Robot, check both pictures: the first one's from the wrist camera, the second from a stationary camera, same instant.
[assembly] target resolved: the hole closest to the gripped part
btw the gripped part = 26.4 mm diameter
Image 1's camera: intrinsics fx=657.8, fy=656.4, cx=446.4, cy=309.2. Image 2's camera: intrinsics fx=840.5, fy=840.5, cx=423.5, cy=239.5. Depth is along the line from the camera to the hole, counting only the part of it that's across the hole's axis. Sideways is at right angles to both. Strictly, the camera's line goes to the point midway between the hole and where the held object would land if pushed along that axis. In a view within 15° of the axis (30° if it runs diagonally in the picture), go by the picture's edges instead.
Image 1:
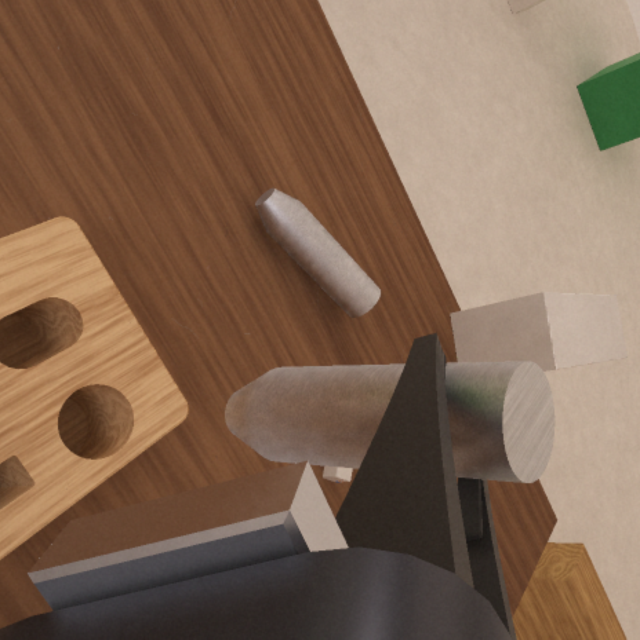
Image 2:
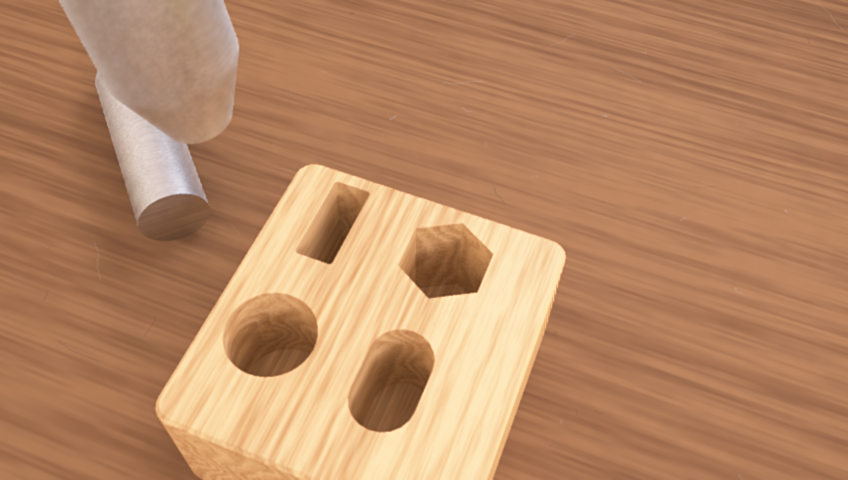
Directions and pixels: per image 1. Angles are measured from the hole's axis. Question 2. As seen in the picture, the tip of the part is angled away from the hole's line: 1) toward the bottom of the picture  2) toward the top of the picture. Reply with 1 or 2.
2
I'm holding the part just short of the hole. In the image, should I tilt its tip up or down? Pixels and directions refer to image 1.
Down
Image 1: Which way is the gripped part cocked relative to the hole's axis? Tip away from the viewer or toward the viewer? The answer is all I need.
toward
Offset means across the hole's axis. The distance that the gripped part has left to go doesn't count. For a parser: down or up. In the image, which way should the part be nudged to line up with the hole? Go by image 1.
up
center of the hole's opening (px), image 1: (97, 421)
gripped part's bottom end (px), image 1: (244, 412)
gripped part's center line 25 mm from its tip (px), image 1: (306, 414)
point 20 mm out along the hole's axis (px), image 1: (124, 416)
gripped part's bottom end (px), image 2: (198, 118)
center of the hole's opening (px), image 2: (270, 333)
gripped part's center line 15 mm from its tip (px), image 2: (173, 63)
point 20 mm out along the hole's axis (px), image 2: (260, 299)
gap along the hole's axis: 88 mm
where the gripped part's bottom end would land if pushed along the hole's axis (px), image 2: (260, 321)
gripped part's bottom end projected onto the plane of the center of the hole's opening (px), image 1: (98, 435)
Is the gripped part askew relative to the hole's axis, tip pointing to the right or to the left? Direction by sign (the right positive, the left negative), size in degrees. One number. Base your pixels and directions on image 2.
6
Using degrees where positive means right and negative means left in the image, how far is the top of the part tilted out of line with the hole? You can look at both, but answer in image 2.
-6°
